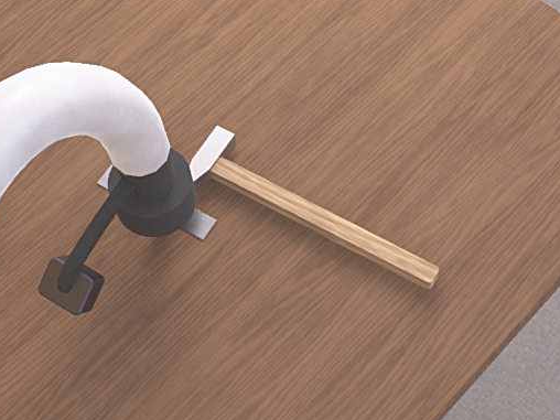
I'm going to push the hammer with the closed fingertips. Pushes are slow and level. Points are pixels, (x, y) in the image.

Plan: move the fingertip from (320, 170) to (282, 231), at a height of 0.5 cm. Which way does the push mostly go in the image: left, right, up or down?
down

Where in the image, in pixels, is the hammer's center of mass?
(227, 169)

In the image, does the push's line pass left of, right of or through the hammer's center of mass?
Right of it

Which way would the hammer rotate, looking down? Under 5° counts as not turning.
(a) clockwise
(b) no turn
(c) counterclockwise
a
